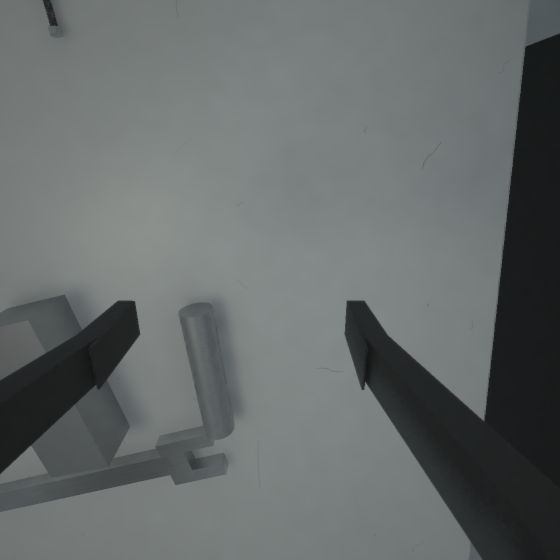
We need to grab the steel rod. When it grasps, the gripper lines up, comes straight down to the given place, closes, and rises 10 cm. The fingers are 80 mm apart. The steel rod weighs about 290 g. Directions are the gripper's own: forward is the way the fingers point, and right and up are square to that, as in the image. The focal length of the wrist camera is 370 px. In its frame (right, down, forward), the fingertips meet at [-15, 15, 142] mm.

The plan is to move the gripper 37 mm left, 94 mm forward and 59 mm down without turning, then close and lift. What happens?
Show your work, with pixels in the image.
Open fingertips: [147, 333] and [265, 333]
Their height above the table: 7 mm
Way in: clear.
The fingers overlap it by 15 mm from their tips.
Width at the pads: 22 mm
Once gripped, the pads press on it head-on.
Weight: about 290 g
Center of mass: [208, 373], 29 mm horizontally from the middle of where it's gripped
The pads can hold that.
Answer: It's held firmly, and lifts cleanly.
